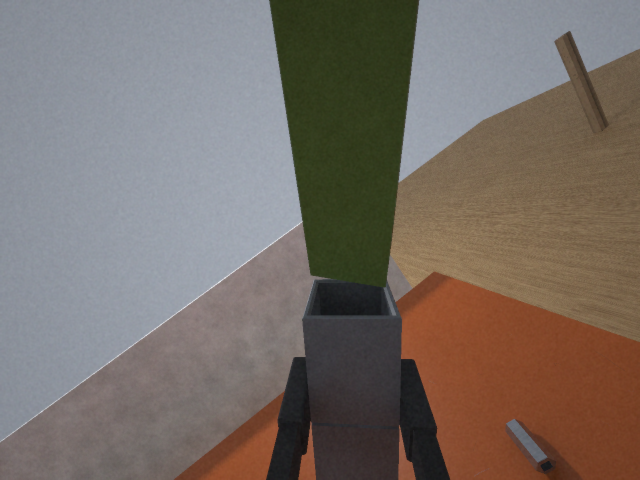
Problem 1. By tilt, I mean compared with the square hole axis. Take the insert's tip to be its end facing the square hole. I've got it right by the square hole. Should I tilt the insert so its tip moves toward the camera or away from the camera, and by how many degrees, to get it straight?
Tip toward the camera, 23°
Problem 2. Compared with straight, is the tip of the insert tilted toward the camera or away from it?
The tip is tilted 23° away from the camera.
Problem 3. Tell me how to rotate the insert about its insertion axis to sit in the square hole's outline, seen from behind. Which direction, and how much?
Counterclockwise, 13 degrees
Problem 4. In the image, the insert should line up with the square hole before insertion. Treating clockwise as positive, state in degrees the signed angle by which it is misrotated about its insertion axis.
+13°
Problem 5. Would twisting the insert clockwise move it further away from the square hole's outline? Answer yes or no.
Yes
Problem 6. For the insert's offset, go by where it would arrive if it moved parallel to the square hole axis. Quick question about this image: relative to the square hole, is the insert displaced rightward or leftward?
It's displaced rightward.
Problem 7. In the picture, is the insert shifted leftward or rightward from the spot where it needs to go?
It's shifted rightward.
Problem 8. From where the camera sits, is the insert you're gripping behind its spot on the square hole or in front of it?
Behind
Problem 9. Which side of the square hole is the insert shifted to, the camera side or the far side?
The far side, 5.7 mm.
